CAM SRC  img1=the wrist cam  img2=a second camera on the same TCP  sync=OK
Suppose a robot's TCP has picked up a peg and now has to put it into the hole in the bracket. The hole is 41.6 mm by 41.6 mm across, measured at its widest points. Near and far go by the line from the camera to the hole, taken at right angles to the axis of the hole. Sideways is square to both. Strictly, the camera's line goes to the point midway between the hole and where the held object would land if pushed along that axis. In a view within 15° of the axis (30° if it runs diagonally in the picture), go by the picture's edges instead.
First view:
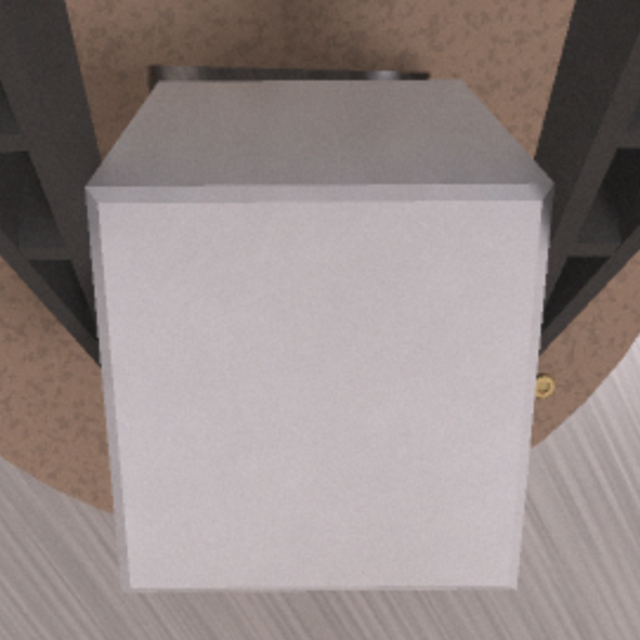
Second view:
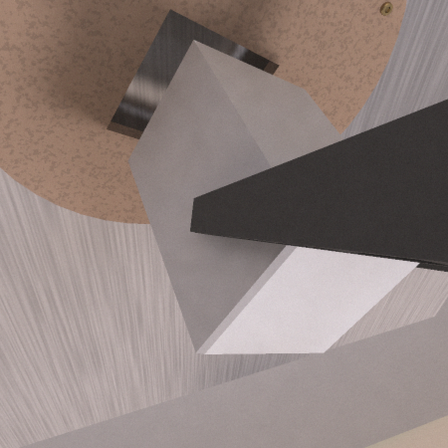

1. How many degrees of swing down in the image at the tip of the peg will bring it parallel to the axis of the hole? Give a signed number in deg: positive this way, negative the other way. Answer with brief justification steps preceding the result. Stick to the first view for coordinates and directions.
Tip at (310,230)
50 mm back along its center line: (316,342)
If it were straight, that would be at (314,340)
The difference has a component of 2.0 px down in the image
At about 8.78 px/mm, that's 2.0 / 8.78 = 0.2 mm
Its rear end leans asin(0.2 / 50) = 0° that way
Final answer: 0
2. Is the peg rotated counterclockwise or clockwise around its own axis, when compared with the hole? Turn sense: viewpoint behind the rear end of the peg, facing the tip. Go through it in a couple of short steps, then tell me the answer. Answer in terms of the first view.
Across its tip, its midline runs from (176,231) to (443,230)
Matched to the hole, that would run from (176,227) to (443,234)
So it's rolled about 2° counterclockwise
Final answer: Counterclockwise
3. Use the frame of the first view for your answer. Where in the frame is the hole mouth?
(286,212)
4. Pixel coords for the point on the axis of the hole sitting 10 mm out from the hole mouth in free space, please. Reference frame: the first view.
(286,228)
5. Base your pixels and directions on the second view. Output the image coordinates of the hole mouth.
(194,96)
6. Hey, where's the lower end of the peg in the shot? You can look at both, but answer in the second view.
(216,122)
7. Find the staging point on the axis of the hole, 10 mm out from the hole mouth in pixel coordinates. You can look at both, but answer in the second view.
(204,114)
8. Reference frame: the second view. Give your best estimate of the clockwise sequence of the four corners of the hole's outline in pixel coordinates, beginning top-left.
(170,9), (279,65), (212,162), (106,129)
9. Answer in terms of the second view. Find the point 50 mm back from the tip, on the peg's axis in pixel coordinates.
(282,240)
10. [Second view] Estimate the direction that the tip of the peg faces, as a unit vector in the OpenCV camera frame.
[-0.36, -0.72, 0.59]
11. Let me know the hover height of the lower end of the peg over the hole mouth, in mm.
12.4 mm
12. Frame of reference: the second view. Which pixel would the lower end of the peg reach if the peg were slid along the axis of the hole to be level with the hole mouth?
(203,99)
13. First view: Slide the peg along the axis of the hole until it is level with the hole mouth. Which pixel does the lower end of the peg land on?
(309,211)
